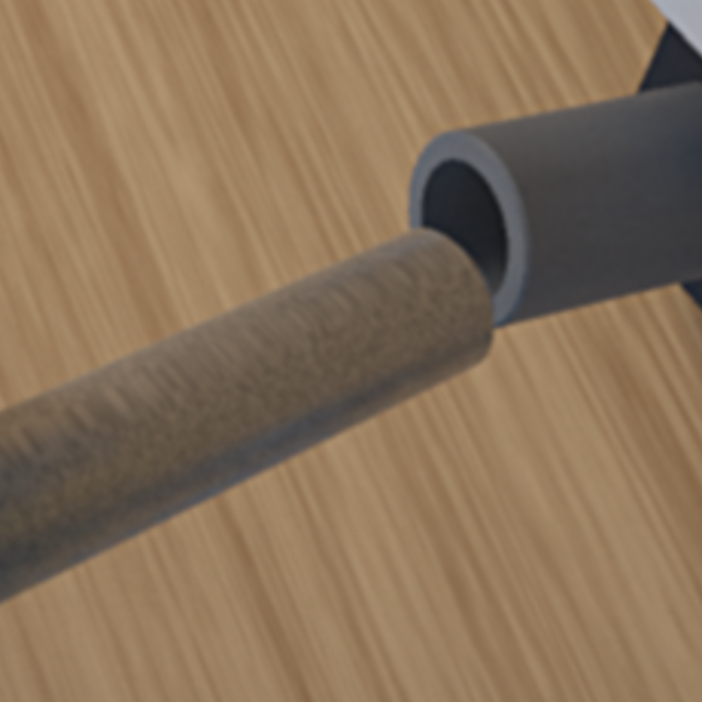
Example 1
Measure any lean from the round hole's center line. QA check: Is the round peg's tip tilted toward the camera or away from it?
The tip is tilted 5° away from the camera.

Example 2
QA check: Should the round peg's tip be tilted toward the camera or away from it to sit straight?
The tip should be tilted 5° toward the camera.

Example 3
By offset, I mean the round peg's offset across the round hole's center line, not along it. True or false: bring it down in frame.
False

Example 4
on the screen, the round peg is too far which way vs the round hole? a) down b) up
a

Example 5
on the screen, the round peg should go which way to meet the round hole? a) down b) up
b

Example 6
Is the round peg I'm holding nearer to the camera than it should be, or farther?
It's nearer than it should be.

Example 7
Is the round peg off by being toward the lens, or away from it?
Toward the lens, 8.2 mm.

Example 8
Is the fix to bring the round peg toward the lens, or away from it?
Away from the lens, 8.2 mm.

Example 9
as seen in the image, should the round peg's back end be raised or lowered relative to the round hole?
it should be raised.

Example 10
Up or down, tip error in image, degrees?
Up 9°

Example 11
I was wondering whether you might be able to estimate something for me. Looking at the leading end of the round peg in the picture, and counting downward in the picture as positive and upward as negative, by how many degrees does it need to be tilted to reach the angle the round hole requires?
+9°
